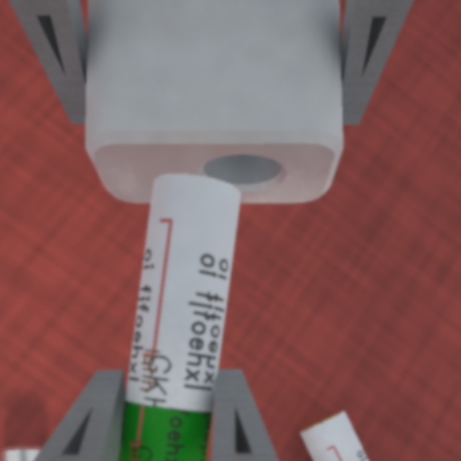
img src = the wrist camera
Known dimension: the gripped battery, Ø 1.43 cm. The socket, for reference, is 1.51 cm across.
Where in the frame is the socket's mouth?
(242, 174)

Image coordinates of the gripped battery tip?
(197, 186)

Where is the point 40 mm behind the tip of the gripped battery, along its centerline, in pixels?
(166, 428)

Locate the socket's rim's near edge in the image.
(243, 157)

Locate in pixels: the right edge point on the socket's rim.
(281, 174)

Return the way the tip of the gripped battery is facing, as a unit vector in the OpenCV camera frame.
[0.13, -0.99, 0.00]

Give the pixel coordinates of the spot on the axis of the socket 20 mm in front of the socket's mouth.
(243, 275)

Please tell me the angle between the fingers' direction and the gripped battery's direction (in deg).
56.6 degrees

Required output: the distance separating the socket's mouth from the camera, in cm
14.1 cm

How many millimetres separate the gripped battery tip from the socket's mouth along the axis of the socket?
10.3 mm

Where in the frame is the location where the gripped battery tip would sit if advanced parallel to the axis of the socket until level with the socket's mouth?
(197, 126)

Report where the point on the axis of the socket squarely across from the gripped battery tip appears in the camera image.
(242, 226)

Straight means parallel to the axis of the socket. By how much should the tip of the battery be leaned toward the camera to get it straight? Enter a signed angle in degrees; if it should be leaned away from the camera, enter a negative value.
-7.1°

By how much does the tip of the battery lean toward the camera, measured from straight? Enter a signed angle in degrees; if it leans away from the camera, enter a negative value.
7.1°

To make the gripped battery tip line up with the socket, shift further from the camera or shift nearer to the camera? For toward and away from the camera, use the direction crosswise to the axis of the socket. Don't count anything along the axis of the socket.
Further

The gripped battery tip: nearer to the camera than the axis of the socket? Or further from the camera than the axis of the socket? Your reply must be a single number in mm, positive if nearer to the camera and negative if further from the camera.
19.1

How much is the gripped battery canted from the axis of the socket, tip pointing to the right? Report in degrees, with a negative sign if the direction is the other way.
7.7

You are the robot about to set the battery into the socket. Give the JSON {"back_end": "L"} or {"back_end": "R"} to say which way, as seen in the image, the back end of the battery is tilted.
{"back_end": "L"}

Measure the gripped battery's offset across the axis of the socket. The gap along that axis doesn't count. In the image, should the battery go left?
No

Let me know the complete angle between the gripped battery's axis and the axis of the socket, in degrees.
10.5 degrees
